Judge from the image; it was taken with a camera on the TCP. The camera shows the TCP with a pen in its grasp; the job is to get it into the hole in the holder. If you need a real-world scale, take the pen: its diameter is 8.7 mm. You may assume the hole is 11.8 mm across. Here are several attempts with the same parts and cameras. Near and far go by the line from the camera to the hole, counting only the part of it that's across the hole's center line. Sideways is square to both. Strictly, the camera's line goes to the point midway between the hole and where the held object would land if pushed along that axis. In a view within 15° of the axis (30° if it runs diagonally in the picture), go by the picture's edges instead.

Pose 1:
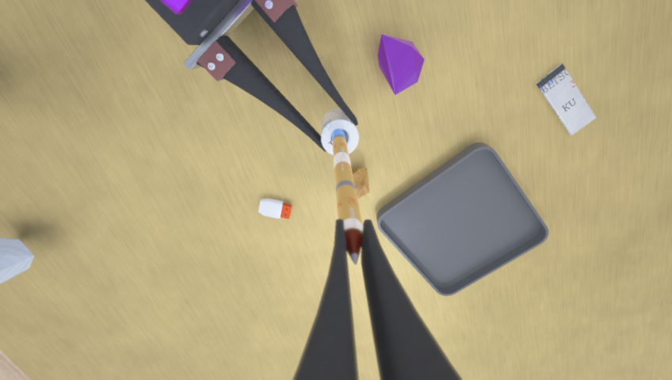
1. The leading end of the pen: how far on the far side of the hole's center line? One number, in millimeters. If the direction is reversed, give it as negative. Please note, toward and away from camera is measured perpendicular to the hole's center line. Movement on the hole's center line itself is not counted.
-3
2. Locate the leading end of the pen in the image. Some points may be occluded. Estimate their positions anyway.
(338, 134)
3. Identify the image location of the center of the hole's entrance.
(340, 138)
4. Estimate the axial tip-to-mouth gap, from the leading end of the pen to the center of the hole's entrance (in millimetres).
1 mm

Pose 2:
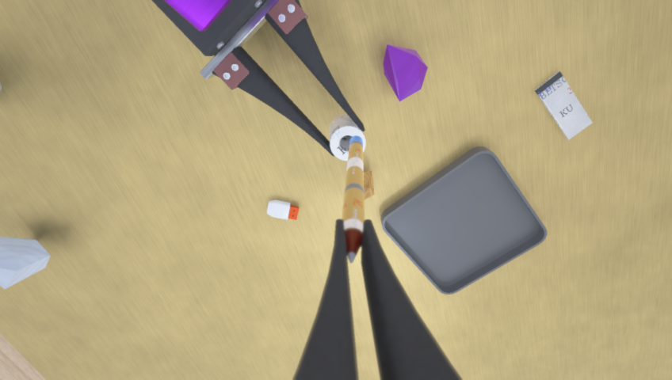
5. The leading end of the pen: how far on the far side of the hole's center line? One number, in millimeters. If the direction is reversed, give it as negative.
-4
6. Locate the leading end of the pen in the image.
(356, 141)
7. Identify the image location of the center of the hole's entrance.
(347, 143)
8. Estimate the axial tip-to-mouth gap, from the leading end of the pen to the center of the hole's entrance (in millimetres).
12 mm

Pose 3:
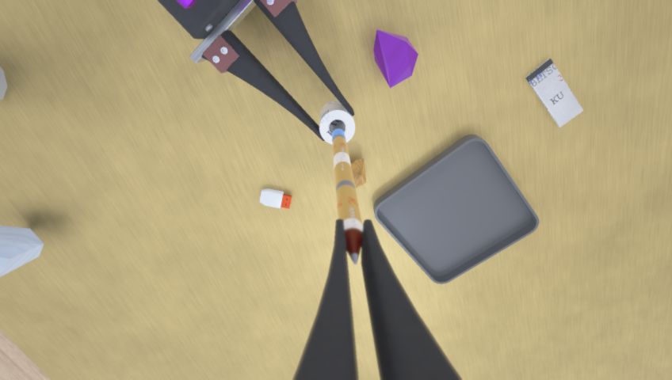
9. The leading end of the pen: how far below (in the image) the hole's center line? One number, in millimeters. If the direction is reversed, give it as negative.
0
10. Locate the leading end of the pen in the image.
(338, 134)
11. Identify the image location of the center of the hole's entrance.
(337, 128)
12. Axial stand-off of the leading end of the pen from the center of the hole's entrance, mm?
Hard to tell from nearly end-on: about 8 to 34 mm. A side view would help.

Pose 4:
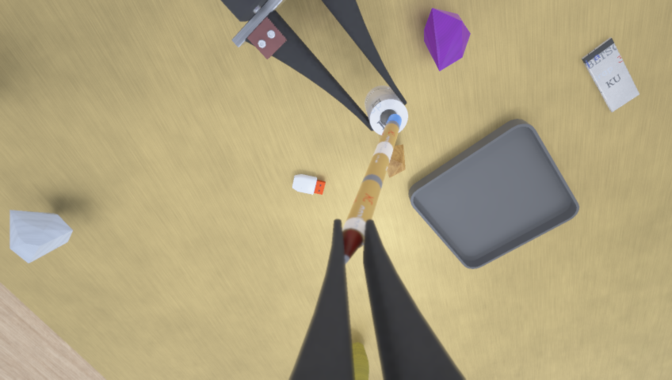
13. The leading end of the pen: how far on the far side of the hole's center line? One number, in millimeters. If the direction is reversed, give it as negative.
0
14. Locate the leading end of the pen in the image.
(395, 120)
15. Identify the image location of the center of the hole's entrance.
(388, 118)
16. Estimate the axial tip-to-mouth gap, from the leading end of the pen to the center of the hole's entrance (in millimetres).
9 mm

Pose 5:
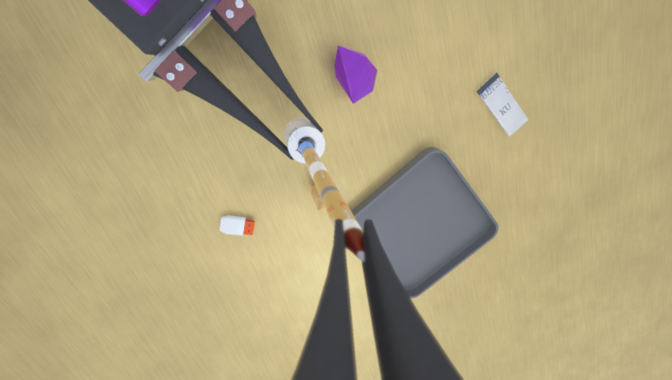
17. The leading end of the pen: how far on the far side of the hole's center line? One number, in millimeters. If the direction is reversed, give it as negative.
0
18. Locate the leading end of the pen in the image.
(306, 147)
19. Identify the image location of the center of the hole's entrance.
(306, 145)
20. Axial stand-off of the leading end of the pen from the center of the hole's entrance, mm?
Hard to tell at this size: about 0 to 20 mm. A closer look would help.

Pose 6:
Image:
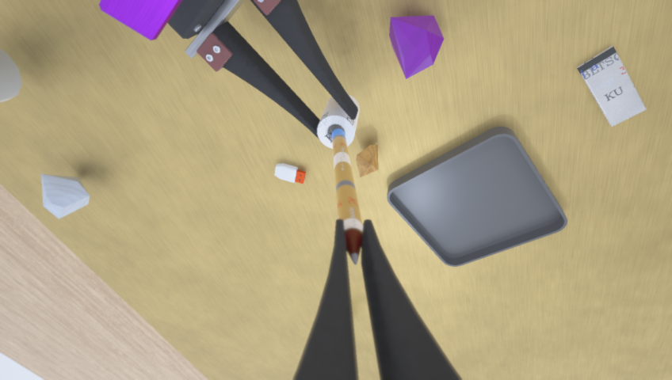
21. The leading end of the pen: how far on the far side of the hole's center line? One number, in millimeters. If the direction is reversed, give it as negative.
-1
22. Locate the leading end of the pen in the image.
(338, 134)
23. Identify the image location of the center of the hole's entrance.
(335, 132)
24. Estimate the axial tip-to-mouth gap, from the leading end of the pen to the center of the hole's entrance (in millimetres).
2 mm
